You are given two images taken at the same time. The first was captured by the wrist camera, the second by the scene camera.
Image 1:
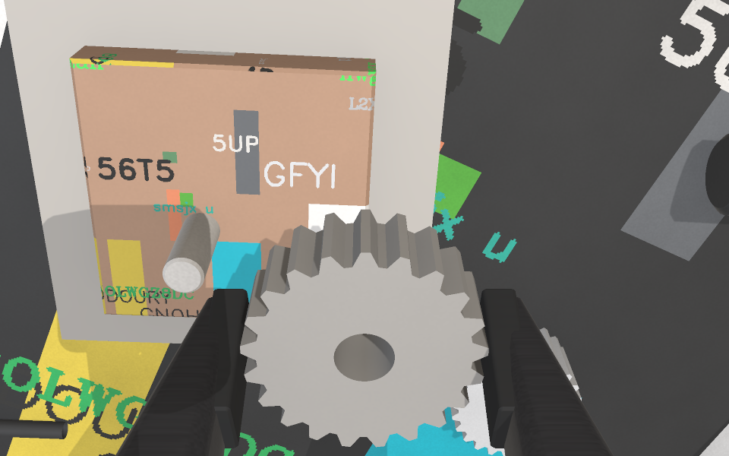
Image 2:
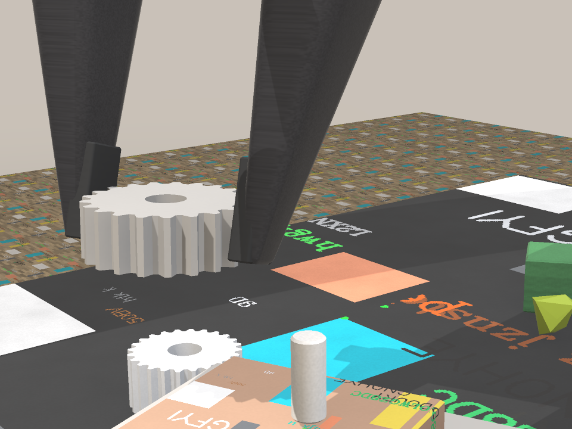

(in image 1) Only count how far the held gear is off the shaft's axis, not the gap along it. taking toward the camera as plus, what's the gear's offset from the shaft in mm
+12.8 mm

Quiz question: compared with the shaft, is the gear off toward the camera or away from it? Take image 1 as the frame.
Toward it

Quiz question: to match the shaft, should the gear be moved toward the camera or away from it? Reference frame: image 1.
Away from it

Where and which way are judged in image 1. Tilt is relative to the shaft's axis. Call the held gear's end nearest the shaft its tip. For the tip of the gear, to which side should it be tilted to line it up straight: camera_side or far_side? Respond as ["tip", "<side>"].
["tip", "far_side"]

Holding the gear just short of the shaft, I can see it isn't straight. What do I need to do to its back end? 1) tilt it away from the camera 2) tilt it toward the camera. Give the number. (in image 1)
2

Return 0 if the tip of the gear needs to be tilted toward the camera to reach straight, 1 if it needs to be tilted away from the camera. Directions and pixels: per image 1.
1

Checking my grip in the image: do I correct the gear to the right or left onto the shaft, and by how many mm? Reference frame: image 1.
Left, 39.7 mm
